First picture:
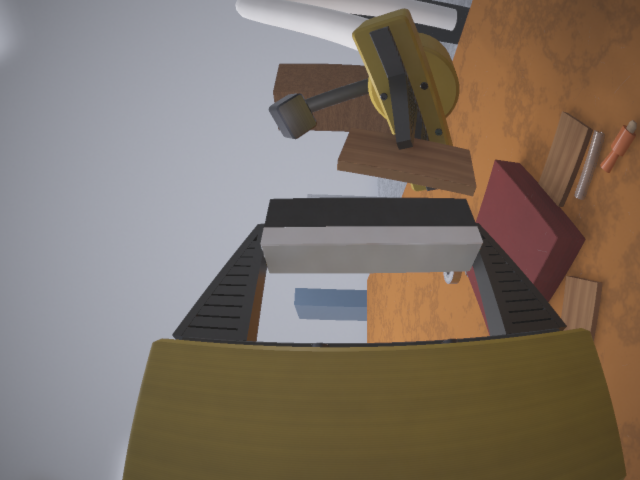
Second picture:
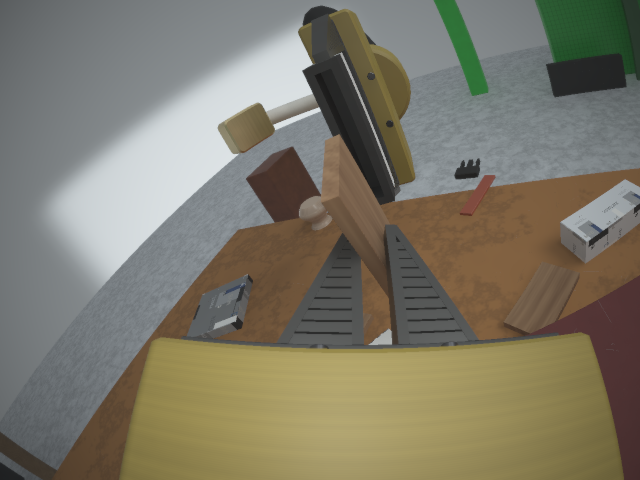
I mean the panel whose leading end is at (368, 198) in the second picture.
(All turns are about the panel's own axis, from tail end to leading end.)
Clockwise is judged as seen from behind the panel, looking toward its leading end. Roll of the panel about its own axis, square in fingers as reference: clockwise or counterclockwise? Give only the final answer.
Counterclockwise
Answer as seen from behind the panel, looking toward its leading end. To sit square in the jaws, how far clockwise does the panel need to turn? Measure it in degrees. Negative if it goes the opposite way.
27
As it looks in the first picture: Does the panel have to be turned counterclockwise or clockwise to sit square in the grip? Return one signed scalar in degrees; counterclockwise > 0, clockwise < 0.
27
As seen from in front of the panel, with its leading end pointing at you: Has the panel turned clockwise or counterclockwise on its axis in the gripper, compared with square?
Clockwise
